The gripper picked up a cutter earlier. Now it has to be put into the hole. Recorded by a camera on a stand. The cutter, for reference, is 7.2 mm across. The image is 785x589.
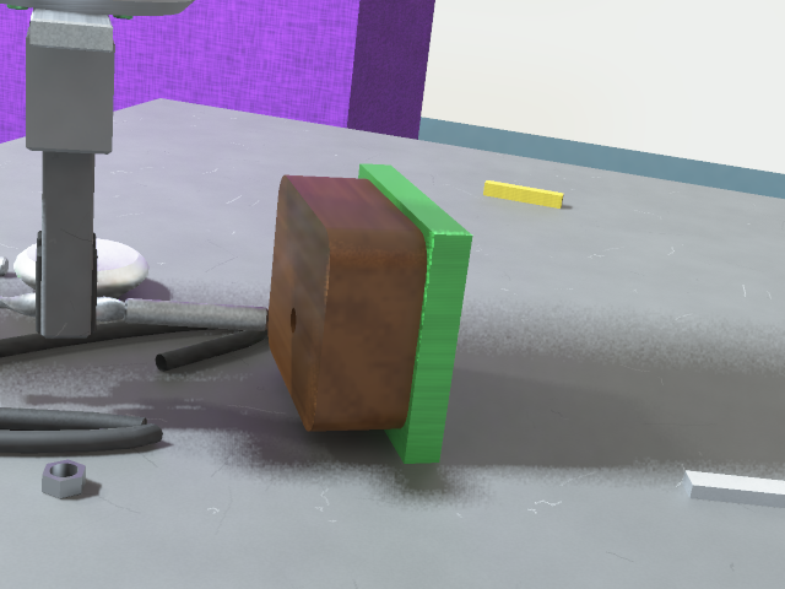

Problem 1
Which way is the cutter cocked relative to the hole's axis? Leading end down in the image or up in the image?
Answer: Down
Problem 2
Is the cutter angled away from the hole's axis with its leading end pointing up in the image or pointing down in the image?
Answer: Down
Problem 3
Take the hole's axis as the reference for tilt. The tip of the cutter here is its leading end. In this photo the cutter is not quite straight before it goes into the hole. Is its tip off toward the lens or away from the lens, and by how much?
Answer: Toward the lens, 4.7°
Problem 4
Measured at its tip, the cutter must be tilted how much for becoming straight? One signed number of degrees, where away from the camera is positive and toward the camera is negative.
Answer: +4.7°
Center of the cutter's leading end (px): [267, 319]
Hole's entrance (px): [293, 320]
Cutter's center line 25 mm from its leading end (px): [181, 314]
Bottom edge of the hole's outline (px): [293, 333]
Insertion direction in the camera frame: [0.95, 0.01, 0.30]
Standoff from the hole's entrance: 7.7 mm
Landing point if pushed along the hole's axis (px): [292, 319]
